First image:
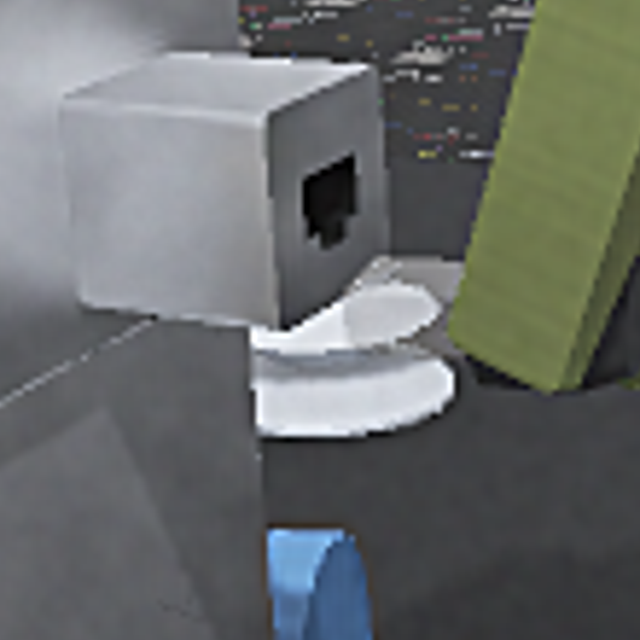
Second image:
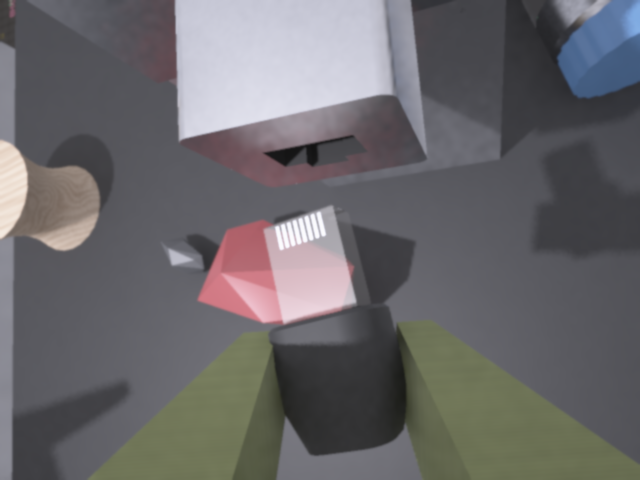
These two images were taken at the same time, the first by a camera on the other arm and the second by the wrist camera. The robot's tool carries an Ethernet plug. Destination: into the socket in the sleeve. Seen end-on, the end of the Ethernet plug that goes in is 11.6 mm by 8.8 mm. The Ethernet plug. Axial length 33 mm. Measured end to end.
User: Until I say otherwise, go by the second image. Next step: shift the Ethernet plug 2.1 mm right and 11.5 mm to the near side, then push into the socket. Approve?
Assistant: Not yet. Swing the Ethernet plug's rear end 9° left and 3° to the far side, pivoting on its leading end. Roll it 3° clockwise, as seen from its rear end. Then make that move, and slide it straight in.

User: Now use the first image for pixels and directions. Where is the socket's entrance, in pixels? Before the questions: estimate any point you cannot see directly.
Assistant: [330, 196]

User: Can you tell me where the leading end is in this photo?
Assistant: [361, 302]

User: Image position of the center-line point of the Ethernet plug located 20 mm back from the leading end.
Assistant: [531, 311]

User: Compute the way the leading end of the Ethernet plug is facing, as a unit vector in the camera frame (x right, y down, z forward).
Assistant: [-0.95, -0.08, 0.30]

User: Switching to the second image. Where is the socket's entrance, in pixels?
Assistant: [316, 152]

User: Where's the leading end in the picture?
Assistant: [306, 219]

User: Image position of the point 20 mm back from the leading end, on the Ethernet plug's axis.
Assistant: [336, 350]

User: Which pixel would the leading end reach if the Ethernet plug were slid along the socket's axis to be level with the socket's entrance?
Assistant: [303, 177]

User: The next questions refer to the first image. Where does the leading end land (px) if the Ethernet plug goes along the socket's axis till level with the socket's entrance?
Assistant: [310, 296]

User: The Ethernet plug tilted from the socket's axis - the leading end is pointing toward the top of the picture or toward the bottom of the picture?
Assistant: Down

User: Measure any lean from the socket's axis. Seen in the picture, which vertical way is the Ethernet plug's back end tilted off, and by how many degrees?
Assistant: Up, 3°
